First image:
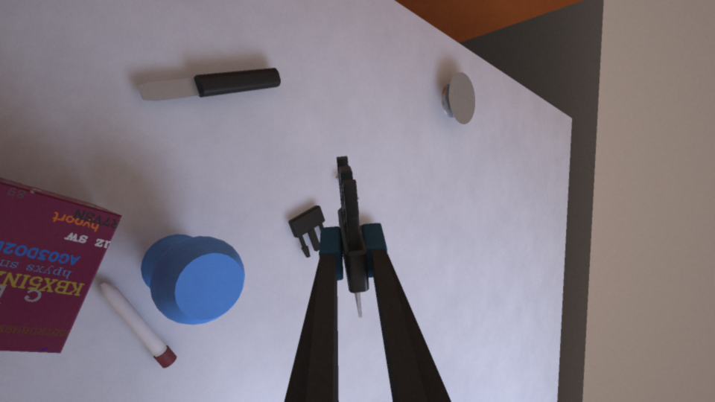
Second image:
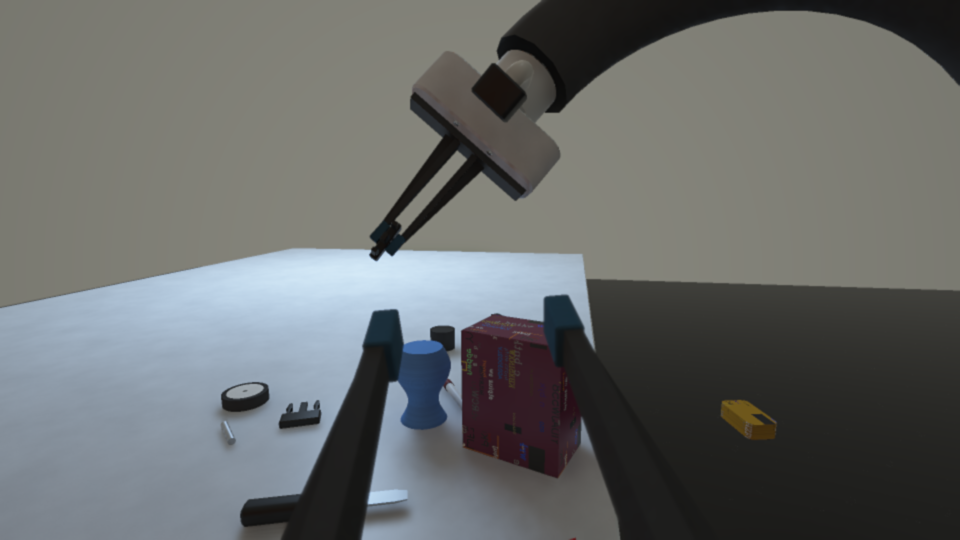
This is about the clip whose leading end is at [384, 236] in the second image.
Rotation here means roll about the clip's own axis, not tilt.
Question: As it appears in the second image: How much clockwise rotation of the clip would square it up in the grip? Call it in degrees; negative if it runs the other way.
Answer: 4
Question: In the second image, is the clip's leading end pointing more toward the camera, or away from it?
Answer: toward
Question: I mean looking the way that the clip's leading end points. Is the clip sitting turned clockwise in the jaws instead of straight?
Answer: yes
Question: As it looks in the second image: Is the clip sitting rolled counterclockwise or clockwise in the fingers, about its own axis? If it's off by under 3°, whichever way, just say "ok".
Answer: counterclockwise
